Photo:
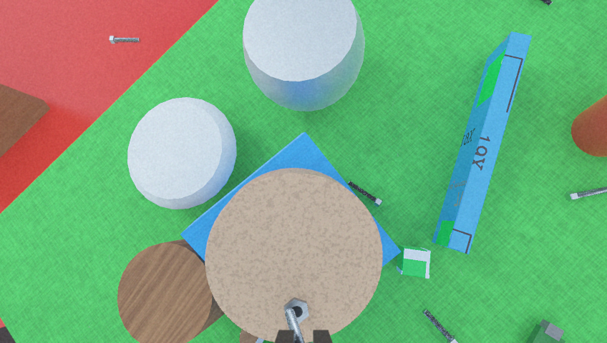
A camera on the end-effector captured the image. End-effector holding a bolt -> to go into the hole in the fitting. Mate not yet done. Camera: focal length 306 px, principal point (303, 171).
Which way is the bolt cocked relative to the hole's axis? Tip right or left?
Left

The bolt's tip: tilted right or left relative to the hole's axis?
Left

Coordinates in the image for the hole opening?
(296, 311)

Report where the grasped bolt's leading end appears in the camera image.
(289, 312)

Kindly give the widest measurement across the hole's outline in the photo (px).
13 px

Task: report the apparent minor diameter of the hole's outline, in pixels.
12 px

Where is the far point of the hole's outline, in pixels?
(296, 317)

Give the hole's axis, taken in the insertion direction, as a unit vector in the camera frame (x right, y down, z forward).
[-0.07, -0.11, 0.99]

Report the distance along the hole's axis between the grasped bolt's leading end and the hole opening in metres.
0.0006 m

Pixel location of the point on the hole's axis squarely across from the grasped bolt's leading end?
(296, 312)

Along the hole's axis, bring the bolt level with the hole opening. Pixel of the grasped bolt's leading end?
(289, 312)
